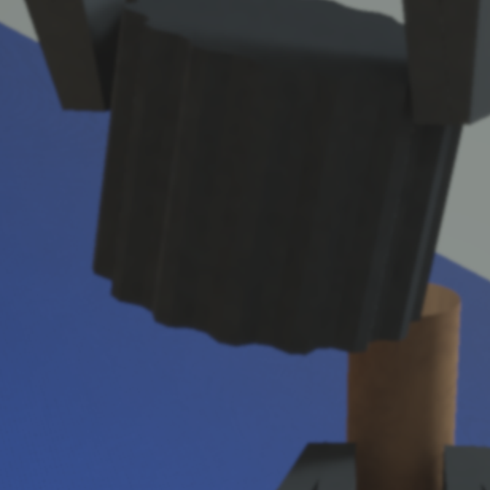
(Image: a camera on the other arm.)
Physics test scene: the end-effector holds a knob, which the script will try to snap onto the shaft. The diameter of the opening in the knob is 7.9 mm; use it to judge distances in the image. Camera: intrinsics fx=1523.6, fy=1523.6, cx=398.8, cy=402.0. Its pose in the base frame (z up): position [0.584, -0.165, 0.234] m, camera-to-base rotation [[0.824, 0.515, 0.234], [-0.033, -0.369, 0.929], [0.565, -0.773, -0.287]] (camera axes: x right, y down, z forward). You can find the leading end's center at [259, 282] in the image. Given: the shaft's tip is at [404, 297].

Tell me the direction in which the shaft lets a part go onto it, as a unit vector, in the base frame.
[0.54, 0.02, -0.84]
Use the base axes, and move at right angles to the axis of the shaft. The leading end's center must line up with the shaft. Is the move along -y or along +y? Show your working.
Move right ≈ 9.5 mm, along [0.84, 0.00, 0.54]
Move farther from the camera ≈ 5.5 mm, along [-0.01, 1.00, 0.01]
y: 9.5 × 0.0 + 5.5 × 1.0 = 5.5 mm
=> +y
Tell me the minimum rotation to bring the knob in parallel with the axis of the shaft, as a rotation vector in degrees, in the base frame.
[-3, -9, -2]
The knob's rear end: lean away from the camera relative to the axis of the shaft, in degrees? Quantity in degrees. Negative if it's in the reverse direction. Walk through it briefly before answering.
If it were straight, the knob would be seen about 72° from end-on
It's seen about 68° from end-on
Its rear end leans 72 - 68 = 4° closer to the camera, so its leading end points farther from the camera
=> -4
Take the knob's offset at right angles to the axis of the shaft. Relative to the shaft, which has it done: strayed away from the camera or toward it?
toward
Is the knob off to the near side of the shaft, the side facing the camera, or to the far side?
near
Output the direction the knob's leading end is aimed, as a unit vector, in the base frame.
[0.39, 0.07, -0.92]
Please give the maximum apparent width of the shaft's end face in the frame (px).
111
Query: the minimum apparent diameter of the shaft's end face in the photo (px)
36
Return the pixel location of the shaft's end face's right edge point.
[460, 298]
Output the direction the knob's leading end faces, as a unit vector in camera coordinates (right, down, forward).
[-0.19, 0.88, 0.42]
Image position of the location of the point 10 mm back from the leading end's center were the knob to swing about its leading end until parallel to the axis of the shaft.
[258, 126]
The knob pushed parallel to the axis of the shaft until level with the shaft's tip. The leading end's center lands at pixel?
[259, 322]
